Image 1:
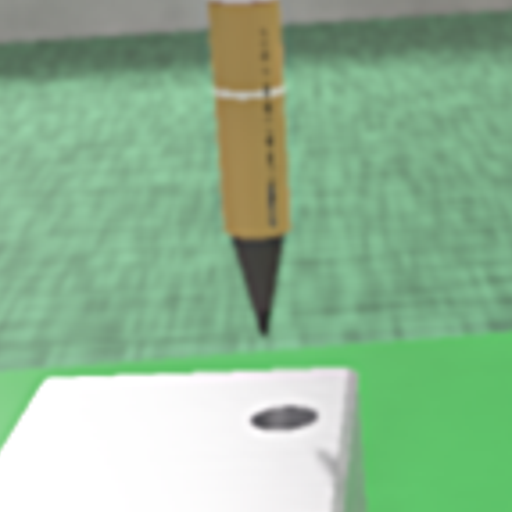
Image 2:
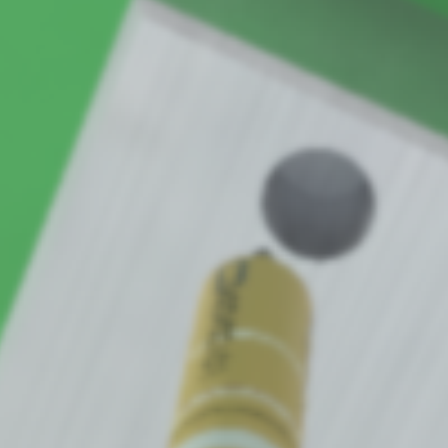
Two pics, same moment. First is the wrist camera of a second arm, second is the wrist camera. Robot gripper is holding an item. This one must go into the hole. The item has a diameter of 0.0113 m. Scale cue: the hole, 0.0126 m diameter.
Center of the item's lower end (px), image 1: [264, 335]
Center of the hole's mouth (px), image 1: [283, 418]
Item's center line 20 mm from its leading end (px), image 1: [257, 220]
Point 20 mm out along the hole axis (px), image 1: [272, 307]
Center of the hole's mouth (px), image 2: [318, 205]
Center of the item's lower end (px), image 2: [263, 252]
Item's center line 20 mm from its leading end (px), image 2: [254, 316]
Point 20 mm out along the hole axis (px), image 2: [310, 269]
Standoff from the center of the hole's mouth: 13.8 mm
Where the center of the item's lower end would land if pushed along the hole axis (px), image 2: [271, 208]
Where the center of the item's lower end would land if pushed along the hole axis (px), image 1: [271, 409]
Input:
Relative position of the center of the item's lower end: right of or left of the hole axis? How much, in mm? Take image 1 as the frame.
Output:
2.0 mm left
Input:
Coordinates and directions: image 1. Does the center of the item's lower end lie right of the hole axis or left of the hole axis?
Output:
Left
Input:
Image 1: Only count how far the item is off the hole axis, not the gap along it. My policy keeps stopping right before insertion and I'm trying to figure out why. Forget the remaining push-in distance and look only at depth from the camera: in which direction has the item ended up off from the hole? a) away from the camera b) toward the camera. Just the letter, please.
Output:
a
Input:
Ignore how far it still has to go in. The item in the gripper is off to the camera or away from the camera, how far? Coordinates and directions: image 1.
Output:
Away from the camera, 4.7 mm.
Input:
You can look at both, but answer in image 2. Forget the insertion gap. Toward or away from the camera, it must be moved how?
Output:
Toward the camera
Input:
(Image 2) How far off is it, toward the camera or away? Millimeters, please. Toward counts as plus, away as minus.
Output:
-1.3 mm
